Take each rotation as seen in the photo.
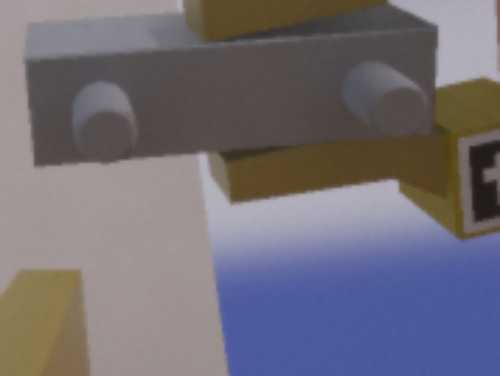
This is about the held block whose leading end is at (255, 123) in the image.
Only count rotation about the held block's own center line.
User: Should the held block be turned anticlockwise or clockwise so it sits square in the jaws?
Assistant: anticlockwise
